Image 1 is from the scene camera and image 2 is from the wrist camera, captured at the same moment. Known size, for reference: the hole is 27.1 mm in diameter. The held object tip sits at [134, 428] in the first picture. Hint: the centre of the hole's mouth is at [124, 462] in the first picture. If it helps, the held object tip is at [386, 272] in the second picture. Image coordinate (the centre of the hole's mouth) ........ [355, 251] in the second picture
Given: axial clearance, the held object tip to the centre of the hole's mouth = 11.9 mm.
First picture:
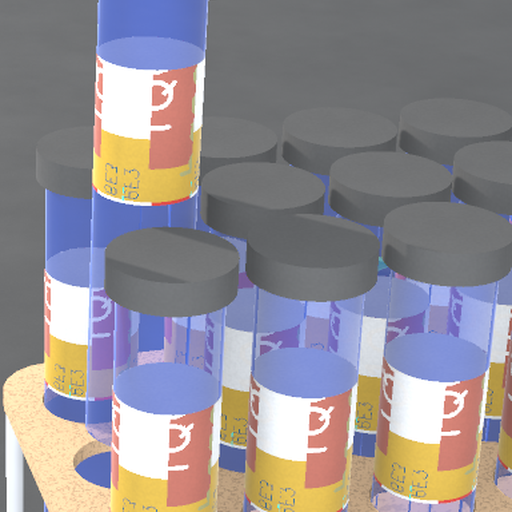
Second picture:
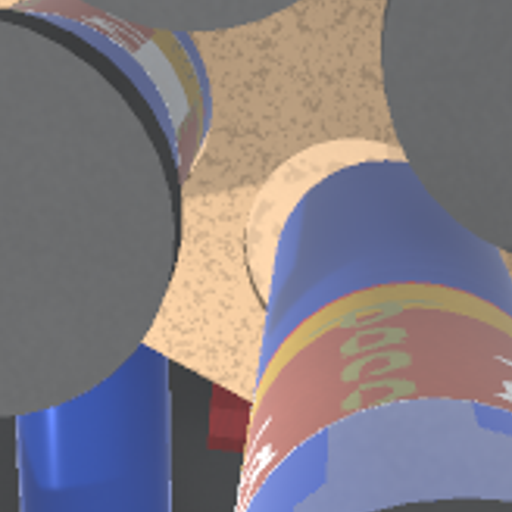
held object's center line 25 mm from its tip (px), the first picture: [138, 342]
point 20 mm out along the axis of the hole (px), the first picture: [125, 396]
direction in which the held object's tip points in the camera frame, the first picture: [-0.03, 0.92, 0.38]
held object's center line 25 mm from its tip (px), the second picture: [393, 320]
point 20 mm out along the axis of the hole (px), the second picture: [356, 287]
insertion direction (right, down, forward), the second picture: [-0.09, -0.40, 0.91]
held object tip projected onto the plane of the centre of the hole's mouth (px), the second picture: [384, 251]
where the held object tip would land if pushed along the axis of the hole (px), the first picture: [133, 467]

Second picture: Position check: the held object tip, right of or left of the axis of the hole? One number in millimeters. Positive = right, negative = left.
4

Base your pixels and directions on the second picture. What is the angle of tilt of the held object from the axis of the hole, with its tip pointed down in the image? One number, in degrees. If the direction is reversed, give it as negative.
0.8

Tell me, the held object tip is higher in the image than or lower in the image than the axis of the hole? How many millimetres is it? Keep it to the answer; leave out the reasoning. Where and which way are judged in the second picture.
0 mm

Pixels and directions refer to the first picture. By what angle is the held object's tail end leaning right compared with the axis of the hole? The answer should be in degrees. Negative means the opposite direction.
0.8
